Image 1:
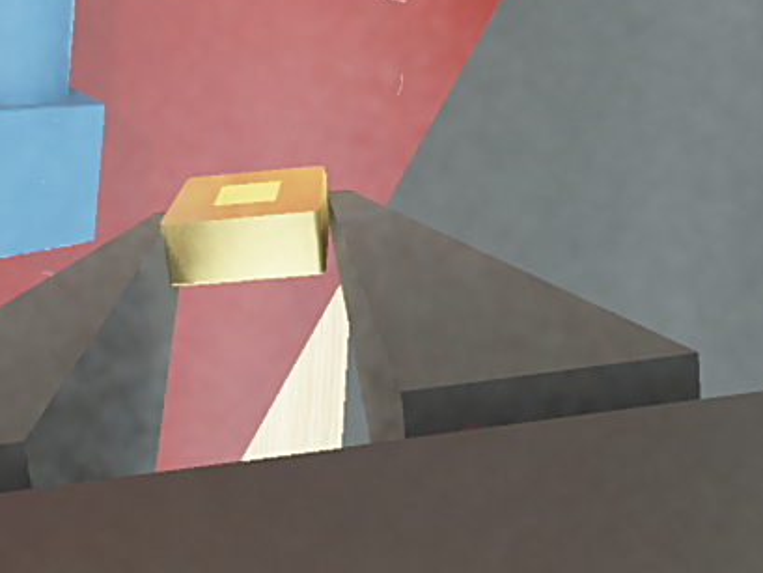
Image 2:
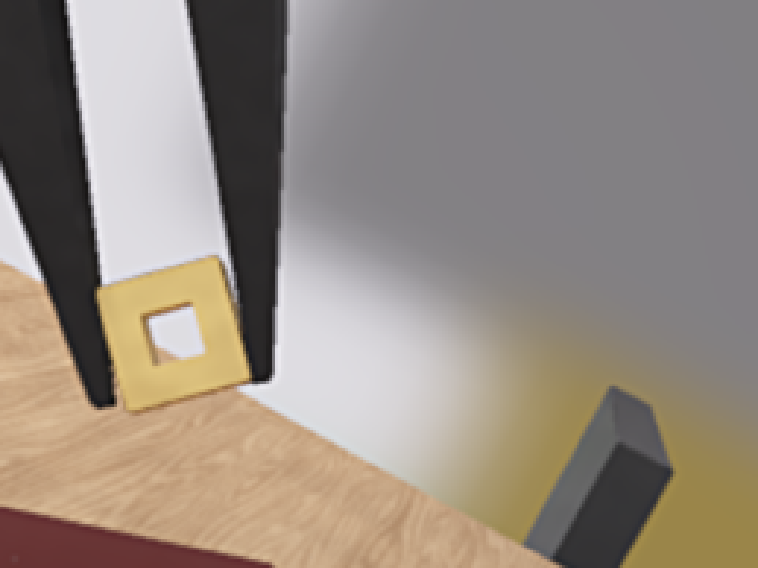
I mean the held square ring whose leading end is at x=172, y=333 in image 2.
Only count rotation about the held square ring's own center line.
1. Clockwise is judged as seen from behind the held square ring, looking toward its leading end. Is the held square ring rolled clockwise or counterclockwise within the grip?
clockwise
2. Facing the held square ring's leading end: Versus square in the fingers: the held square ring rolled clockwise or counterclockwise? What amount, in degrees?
counterclockwise, 6°
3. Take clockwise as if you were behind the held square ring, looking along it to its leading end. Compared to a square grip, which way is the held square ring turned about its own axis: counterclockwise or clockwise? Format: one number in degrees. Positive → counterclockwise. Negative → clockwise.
-6
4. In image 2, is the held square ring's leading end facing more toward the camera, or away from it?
toward
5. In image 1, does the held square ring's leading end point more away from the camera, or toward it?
away
